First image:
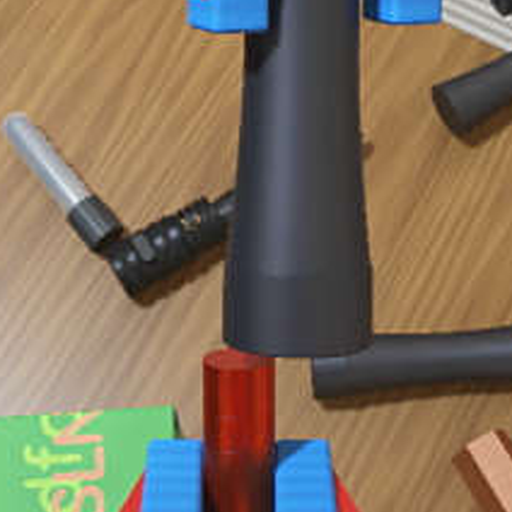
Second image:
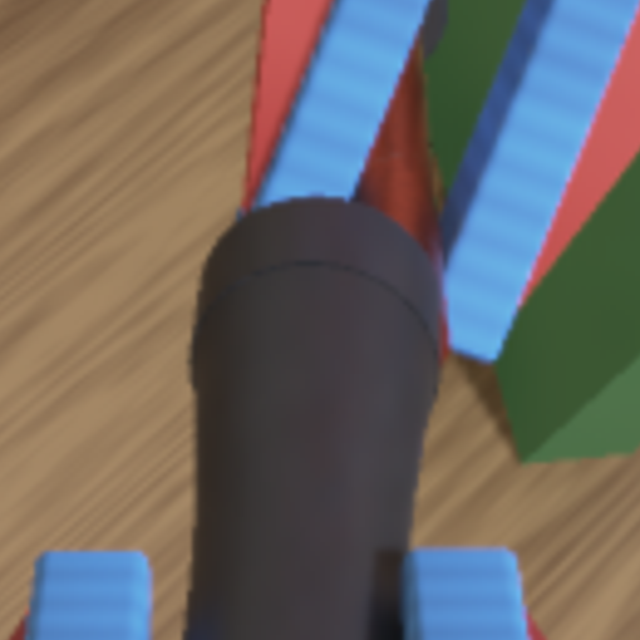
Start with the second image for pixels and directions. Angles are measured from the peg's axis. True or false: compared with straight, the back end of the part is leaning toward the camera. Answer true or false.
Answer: false

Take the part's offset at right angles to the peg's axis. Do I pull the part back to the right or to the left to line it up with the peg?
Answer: right

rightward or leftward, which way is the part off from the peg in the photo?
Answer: leftward

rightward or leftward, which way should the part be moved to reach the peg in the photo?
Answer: rightward

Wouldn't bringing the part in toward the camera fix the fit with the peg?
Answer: No

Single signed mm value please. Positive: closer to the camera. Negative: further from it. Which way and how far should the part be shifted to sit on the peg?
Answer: -4.8

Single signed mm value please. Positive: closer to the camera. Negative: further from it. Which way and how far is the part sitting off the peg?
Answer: 4.8

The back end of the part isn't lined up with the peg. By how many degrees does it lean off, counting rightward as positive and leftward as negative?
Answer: -3°

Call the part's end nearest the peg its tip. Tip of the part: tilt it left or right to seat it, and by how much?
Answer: Left by 3°
